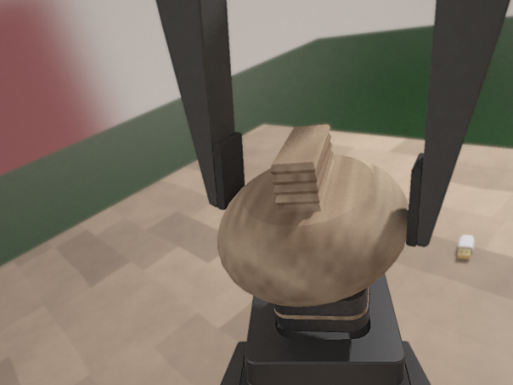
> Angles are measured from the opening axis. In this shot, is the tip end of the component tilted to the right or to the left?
It's tilted to the right.
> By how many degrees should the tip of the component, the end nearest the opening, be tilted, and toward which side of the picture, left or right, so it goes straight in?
7° to the left
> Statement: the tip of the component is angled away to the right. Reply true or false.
true
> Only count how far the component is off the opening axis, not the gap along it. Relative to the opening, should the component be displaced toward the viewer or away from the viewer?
Away from the viewer
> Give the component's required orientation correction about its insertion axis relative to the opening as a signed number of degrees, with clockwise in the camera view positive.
-9°
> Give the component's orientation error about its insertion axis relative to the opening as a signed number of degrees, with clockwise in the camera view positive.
9°
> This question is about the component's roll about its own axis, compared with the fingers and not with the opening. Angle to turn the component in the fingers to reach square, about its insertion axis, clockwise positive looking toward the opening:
+12°
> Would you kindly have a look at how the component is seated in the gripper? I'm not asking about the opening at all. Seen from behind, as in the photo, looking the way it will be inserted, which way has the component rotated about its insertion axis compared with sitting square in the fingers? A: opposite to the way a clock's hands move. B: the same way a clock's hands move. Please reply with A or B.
A
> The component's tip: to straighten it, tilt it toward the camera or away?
Away, by 4°.
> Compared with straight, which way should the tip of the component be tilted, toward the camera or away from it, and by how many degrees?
Away from the camera, 4°
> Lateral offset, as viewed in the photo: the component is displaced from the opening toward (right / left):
Right
